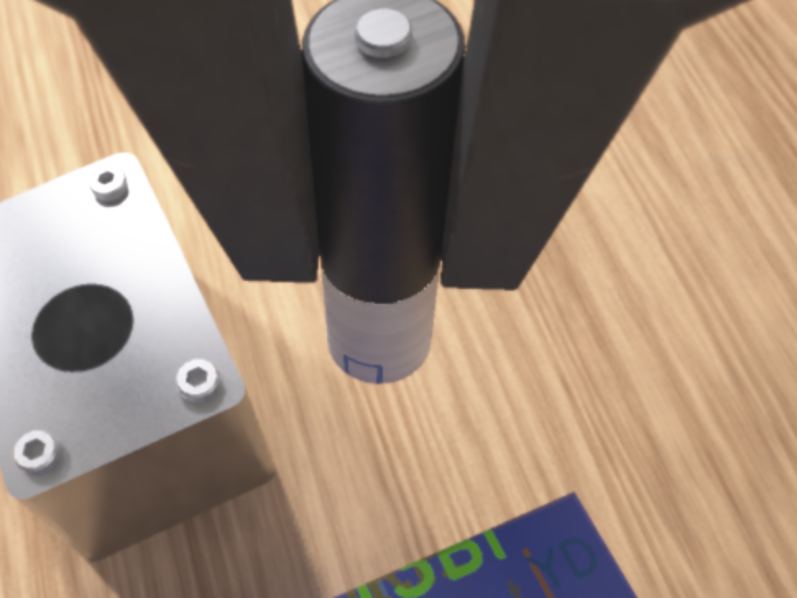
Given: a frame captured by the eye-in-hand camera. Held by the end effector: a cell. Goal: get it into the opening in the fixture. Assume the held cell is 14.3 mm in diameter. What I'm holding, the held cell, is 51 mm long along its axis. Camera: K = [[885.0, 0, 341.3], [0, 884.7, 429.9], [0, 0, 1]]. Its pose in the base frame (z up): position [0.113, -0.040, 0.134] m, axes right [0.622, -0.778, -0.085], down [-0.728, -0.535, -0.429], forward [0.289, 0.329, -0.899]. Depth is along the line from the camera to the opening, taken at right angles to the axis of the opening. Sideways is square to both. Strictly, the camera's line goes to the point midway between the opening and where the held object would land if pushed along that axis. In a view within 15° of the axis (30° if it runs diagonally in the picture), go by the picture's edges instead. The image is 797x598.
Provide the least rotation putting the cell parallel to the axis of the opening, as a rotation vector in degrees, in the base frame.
[-2, -2, 0]
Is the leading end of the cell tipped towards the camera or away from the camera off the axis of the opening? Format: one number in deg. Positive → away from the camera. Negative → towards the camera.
1
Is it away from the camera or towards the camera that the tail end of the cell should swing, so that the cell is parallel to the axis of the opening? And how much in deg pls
away, 1°
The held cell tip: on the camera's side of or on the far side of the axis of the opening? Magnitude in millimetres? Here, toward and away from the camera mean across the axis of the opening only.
camera's side, 20 mm
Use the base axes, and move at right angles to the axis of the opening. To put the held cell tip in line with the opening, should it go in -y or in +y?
+y
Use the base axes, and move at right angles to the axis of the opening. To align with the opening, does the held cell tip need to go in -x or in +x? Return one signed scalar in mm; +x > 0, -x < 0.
-23
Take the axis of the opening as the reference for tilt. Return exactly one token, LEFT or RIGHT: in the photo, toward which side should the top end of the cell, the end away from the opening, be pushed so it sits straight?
LEFT
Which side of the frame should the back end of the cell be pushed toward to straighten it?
Left
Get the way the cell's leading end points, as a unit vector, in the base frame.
[-0.03, 0.04, -1.00]
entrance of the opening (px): [82, 326]
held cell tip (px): [379, 339]
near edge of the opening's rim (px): [94, 368]
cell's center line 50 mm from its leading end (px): [383, 39]
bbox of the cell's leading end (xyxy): [327, 296, 431, 385]
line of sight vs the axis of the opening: 38°
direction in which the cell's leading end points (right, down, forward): [0.03, 0.43, 0.90]
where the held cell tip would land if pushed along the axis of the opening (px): [379, 345]
